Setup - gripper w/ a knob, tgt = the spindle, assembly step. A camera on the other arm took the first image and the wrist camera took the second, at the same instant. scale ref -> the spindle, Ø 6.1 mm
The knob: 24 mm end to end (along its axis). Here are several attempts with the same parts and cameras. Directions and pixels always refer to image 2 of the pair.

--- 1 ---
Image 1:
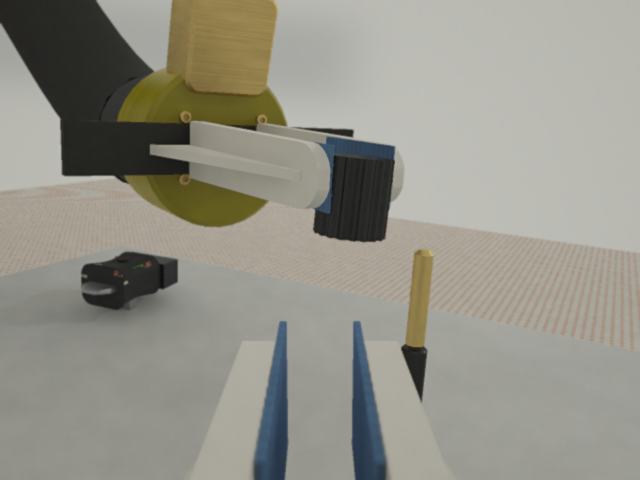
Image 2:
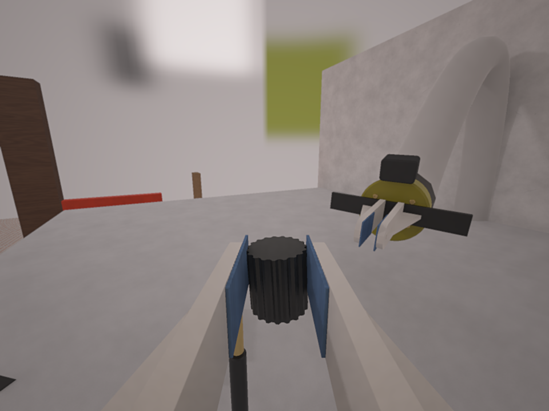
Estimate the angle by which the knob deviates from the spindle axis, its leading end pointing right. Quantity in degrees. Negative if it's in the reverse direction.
+3
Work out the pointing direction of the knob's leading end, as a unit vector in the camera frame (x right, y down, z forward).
[0.05, 0.97, 0.22]

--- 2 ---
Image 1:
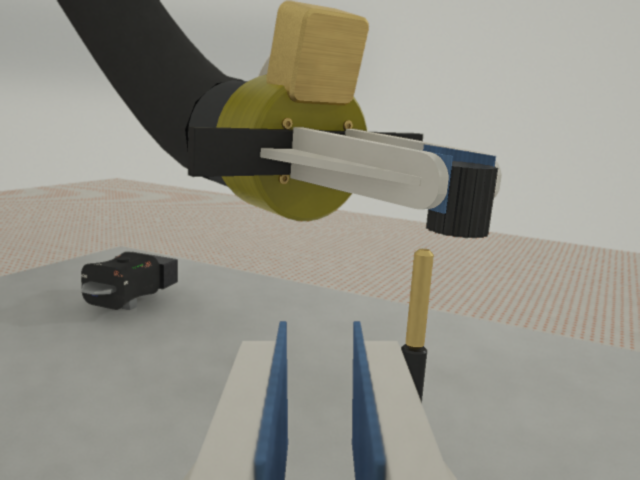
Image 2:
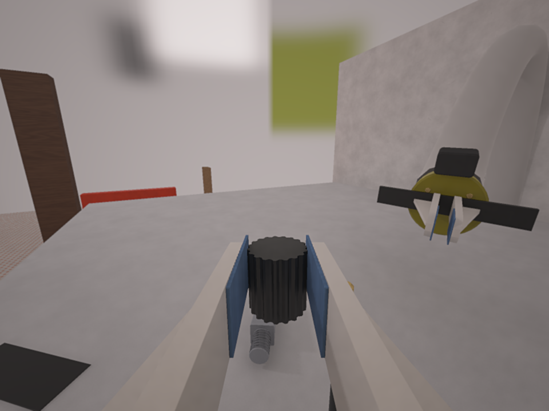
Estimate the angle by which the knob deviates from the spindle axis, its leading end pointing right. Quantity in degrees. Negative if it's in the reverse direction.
+1
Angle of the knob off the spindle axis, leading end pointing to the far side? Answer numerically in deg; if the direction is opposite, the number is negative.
-1
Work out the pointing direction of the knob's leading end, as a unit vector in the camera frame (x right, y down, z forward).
[0.01, 0.97, 0.22]

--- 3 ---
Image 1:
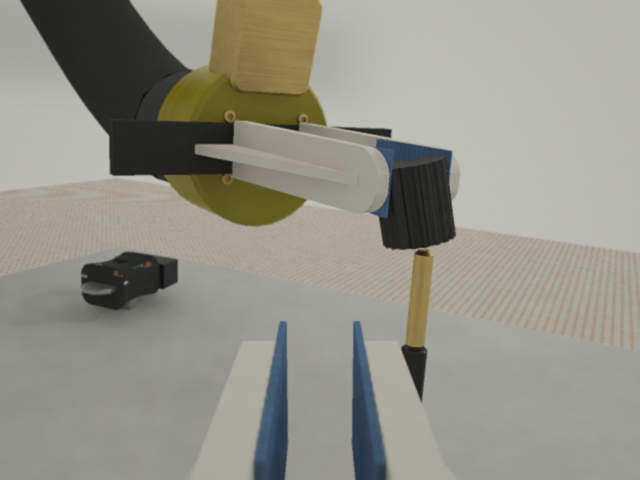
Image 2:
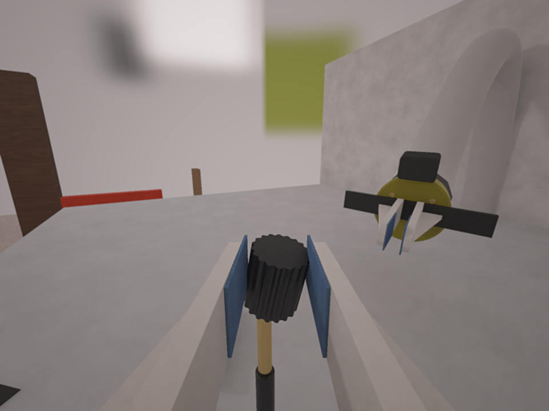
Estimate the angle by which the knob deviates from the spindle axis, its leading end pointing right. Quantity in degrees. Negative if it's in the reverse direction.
-10
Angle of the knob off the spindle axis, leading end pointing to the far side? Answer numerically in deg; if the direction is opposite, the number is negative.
+9
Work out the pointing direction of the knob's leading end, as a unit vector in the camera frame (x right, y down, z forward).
[-0.18, 0.91, 0.37]
